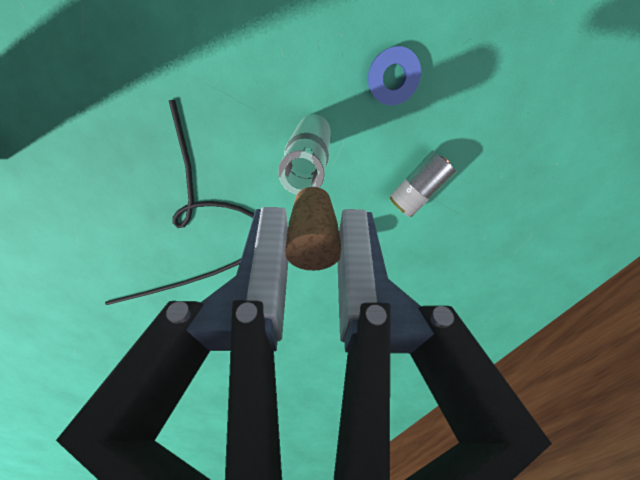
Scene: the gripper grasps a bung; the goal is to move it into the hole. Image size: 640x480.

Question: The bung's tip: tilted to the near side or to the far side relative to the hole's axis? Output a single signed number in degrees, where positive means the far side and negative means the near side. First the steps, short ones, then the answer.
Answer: If it were straight, the bung would be seen about 24° from end-on
It's seen about 39° from end-on
Its back end leans 39 - 24 = 15° to the far side, so its tip points to the near side
So: -15

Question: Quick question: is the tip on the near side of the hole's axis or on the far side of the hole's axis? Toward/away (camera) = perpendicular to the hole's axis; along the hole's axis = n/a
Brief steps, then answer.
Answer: Tip at x=312, y=201, hole at x=301, y=174
Gap along the axis ≈ 43.8 mm
Pushed straight in, it lands at x=318, y=164
Its miss has a component of 14.0 px to the near side
Scale that way ≈ 1.98 px/mm
Offset = 14.0 / 1.98 = 7.1 mm
So: Near side
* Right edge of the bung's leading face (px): x=329, y=203
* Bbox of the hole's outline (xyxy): [285, 157, 317, 189]
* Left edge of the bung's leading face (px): x=295, y=198
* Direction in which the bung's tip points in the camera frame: [-0.02, -0.73, 0.68]
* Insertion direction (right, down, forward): [0.04, -0.52, 0.85]
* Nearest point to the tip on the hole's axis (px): x=289, y=213
